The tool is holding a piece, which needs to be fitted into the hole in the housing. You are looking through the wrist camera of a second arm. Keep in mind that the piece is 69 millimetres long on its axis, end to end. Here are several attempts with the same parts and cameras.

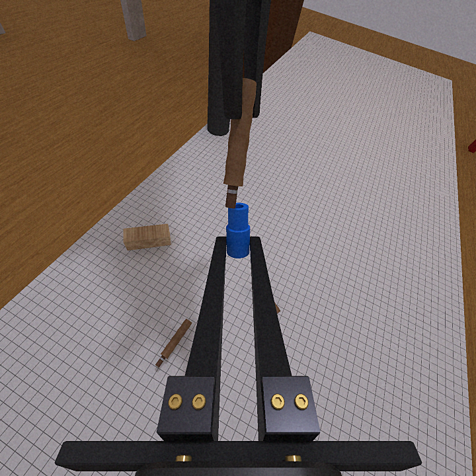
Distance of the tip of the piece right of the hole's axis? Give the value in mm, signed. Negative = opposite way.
-5

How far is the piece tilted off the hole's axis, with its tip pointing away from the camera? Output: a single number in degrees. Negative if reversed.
-13

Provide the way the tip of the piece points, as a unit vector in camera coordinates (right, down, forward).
[-0.14, 0.95, 0.27]

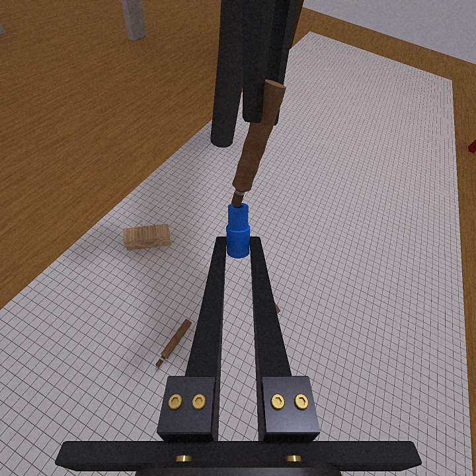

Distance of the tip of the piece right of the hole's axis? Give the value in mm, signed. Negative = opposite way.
-2

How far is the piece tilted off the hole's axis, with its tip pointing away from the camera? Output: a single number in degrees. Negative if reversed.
+14

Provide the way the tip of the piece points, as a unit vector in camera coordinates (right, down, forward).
[-0.27, 0.71, 0.65]

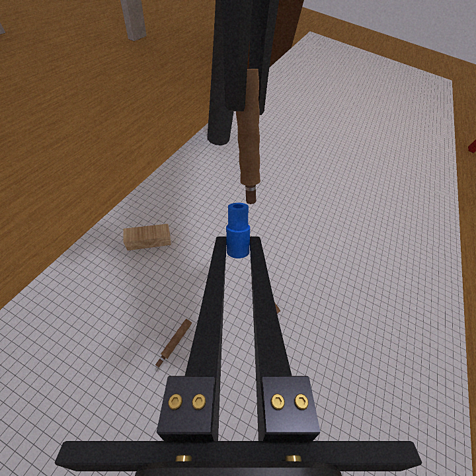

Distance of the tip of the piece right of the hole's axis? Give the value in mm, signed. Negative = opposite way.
+8

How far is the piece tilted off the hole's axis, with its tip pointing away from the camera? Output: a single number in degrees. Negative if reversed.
+8

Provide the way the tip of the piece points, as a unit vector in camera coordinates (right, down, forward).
[0.07, 0.80, 0.59]
